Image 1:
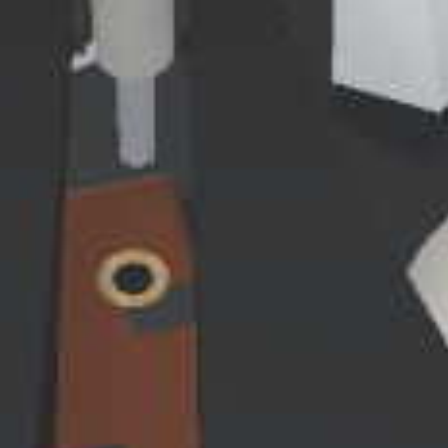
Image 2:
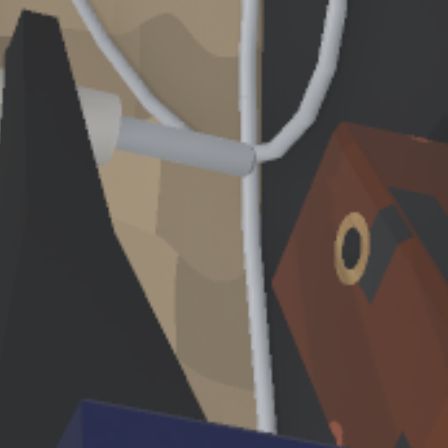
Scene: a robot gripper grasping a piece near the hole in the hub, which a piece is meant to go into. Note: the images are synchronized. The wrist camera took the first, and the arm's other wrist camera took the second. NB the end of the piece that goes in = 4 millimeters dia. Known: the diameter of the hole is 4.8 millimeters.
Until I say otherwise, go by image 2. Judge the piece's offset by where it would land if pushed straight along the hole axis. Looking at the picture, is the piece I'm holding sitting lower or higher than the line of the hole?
higher

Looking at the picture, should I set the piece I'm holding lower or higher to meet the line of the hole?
lower

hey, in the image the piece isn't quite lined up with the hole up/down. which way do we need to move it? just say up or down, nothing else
down

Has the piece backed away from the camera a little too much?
Yes

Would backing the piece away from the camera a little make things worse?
Yes
